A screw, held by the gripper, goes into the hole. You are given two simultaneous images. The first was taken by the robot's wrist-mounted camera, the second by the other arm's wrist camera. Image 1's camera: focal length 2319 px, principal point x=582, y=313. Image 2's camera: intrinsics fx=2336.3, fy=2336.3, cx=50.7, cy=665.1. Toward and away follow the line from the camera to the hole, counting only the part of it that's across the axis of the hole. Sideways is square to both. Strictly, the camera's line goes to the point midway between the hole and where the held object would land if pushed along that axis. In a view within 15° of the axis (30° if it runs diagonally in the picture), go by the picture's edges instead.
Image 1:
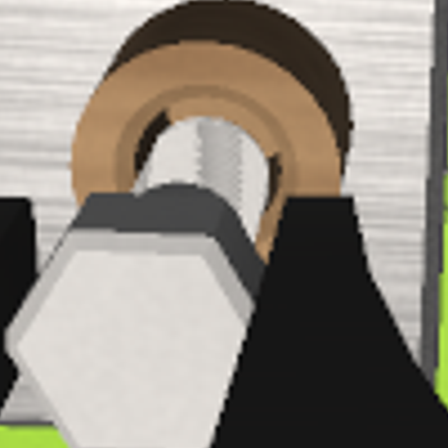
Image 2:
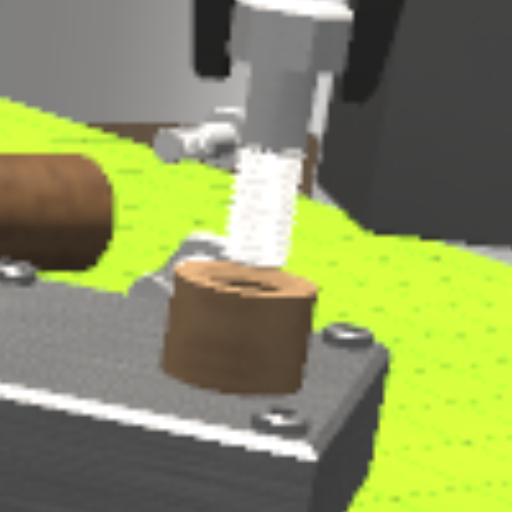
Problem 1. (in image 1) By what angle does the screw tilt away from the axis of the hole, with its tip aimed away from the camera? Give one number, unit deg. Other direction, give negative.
0
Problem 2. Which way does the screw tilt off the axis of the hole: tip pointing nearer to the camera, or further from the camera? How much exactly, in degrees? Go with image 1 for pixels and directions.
0 degrees
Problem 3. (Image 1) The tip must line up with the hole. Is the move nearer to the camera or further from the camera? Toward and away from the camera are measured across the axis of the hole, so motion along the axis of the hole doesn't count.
Further
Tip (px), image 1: x=209, y=174
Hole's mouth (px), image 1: x=206, y=173
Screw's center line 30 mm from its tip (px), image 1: x=140, y=352
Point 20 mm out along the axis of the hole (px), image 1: x=163, y=282
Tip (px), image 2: x=253, y=261
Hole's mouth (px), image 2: x=246, y=278
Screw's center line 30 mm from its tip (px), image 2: x=296, y=1
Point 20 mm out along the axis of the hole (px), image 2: x=273, y=108
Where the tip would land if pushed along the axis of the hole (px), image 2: x=251, y=278
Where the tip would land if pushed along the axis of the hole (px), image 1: x=213, y=165
